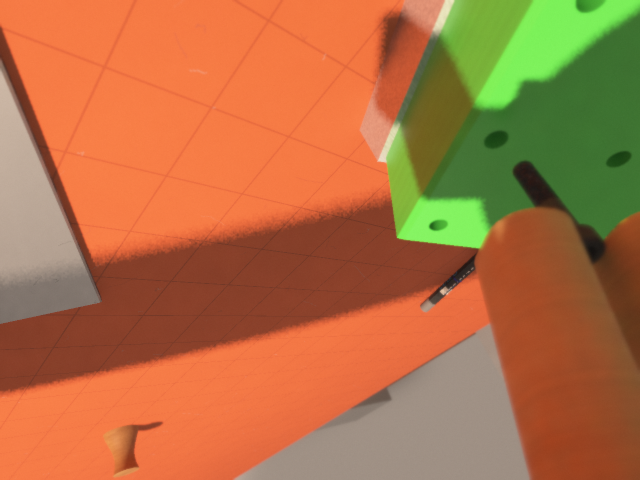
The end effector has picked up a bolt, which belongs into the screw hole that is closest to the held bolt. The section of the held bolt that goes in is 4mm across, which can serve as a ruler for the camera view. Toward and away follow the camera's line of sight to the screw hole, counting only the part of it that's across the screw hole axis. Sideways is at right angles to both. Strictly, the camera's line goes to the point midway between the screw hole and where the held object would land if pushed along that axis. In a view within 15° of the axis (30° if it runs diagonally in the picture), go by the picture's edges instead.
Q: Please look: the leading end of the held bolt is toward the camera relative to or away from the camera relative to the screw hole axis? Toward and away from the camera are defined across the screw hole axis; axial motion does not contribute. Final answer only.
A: away
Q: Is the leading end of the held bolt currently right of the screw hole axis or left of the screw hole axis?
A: right
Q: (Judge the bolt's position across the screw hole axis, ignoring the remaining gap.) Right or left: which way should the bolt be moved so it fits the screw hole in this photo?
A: left
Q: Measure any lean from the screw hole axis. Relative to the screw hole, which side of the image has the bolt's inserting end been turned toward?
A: Left
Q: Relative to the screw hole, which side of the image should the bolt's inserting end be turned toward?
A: Right
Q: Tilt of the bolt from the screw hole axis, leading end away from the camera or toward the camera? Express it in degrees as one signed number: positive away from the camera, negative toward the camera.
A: +14
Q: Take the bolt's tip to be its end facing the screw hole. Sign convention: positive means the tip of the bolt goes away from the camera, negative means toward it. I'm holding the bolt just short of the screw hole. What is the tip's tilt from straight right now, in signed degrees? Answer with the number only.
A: 14
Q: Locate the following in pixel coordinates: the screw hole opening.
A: (496, 139)
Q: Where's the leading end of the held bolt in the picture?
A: (522, 169)
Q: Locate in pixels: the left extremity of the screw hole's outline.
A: (484, 144)
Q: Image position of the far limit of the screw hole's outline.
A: (499, 147)
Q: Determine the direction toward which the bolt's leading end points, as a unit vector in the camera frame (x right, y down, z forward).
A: [-0.01, -0.62, 0.79]
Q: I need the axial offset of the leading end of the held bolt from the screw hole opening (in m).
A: 0.0081 m
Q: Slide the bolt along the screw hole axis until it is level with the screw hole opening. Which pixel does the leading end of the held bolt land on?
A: (511, 140)
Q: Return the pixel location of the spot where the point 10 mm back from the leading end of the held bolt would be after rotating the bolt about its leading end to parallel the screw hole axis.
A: (537, 208)
